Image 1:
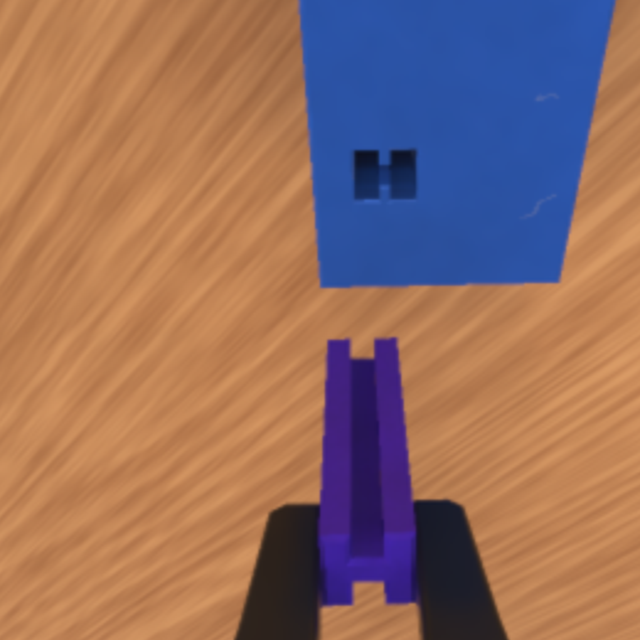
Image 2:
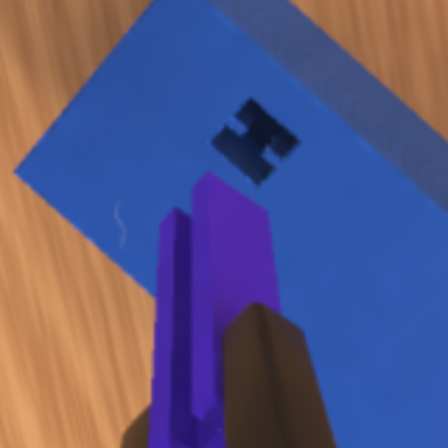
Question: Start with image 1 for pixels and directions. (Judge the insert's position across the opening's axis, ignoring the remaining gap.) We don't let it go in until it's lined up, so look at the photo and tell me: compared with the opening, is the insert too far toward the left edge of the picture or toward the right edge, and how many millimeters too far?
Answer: Toward the left edge, 4 mm
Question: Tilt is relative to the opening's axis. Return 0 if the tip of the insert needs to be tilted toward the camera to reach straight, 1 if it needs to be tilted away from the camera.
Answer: 0
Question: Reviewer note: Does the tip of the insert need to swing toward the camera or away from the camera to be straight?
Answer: The tip needs to swing 19° toward the camera.
